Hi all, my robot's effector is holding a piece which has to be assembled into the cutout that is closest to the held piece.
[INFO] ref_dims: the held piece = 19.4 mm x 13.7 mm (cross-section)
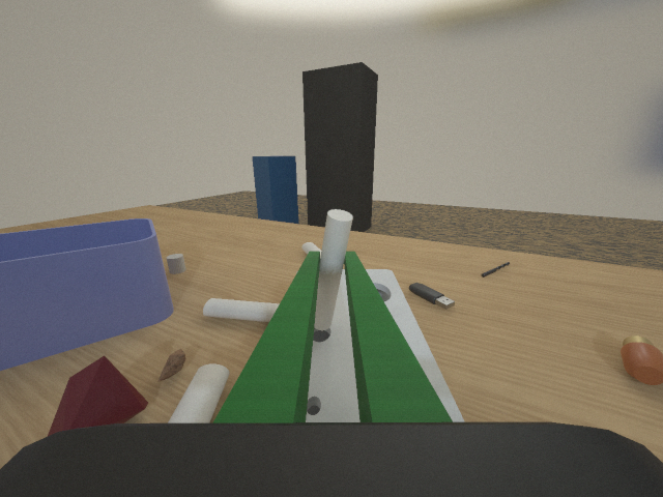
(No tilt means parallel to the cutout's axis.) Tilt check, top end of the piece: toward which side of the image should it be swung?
Left

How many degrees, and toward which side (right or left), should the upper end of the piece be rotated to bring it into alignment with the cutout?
9.0° to the left

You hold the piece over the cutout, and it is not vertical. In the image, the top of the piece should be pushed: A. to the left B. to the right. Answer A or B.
A

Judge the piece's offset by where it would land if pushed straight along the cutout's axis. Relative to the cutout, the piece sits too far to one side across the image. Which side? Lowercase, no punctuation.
right

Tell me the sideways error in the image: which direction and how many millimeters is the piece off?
Right, 1 mm

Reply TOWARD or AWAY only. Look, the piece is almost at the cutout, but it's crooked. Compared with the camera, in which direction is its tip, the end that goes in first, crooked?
AWAY
